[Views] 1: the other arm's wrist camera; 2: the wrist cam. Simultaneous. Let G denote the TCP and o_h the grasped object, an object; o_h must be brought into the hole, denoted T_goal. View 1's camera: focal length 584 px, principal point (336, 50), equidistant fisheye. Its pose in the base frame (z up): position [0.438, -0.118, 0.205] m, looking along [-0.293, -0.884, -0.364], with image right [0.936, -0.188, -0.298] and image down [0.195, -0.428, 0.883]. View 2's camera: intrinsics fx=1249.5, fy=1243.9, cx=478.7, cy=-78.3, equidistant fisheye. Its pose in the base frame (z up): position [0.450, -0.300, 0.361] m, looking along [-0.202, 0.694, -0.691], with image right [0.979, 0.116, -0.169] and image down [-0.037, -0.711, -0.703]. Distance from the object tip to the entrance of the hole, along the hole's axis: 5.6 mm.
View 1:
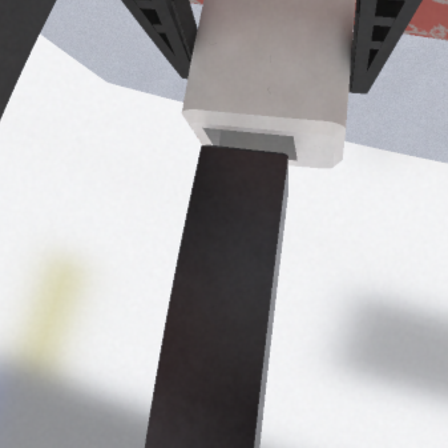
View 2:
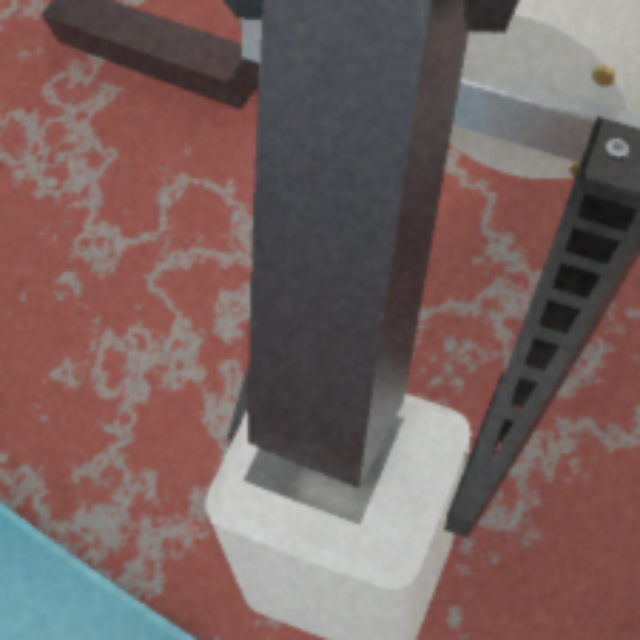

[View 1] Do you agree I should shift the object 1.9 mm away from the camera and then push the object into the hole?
No. Tilt the object's rear end 14° away from the camera, pivoting on its tip. Roll it 2° counterclockwise, as seen from its rear end. Then make that move, and guide it straight in.
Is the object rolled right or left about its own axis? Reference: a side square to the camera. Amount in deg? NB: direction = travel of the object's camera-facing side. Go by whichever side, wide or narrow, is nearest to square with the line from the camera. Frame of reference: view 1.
left, 8°
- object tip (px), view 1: (247, 167)
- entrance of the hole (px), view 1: (252, 145)
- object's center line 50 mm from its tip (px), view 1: (212, 401)
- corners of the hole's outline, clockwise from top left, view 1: (202, 127), (293, 136), (297, 160), (217, 153)
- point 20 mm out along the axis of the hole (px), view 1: (241, 234)
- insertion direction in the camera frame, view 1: [0.08, -0.90, 0.44]
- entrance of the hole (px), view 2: (324, 450)
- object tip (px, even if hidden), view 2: (326, 426)
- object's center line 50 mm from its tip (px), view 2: (350, 198)
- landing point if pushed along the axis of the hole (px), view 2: (327, 439)
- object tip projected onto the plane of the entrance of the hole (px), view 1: (250, 142)
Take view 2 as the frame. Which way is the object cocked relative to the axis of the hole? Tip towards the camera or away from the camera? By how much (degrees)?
towards, 12°
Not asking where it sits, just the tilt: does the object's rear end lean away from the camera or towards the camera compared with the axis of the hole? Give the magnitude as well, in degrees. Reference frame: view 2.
away, 12°
